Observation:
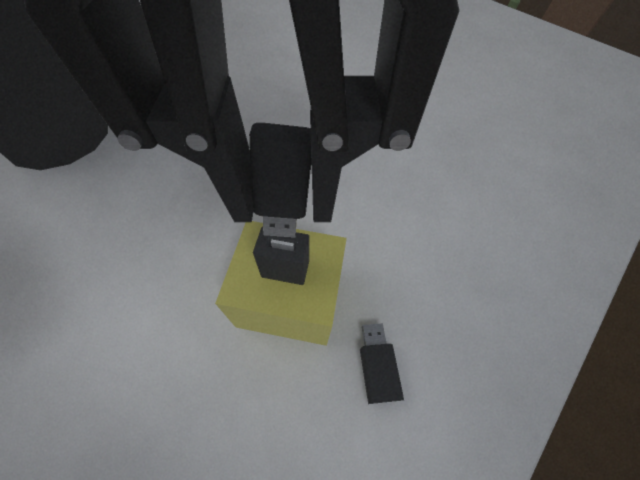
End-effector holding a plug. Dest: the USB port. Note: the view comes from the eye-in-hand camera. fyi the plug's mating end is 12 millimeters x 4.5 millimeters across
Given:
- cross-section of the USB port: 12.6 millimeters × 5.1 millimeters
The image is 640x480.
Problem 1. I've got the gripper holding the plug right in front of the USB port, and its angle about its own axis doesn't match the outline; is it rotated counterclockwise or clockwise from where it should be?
It's rotated 10° counterclockwise from where it should be.

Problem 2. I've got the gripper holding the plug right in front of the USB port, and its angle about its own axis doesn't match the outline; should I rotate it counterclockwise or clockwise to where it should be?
Rotate it 10° clockwise.

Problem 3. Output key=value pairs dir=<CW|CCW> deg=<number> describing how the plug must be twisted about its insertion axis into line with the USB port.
dir=CW deg=10

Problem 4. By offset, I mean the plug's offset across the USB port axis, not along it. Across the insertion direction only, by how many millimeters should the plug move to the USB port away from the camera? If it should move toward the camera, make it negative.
+2.4 mm

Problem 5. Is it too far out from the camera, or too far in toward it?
Too far in toward the camera, 2.4 mm.

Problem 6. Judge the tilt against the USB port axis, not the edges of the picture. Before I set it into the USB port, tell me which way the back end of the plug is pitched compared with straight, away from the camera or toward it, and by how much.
Away from the camera by 13°

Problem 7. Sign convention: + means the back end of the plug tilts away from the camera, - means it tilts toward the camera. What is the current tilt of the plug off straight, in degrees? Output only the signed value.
+13

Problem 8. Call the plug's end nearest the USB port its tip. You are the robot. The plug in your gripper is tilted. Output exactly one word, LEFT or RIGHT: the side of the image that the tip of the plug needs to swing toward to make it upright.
RIGHT

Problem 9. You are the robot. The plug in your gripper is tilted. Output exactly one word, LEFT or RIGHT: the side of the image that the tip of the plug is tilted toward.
LEFT
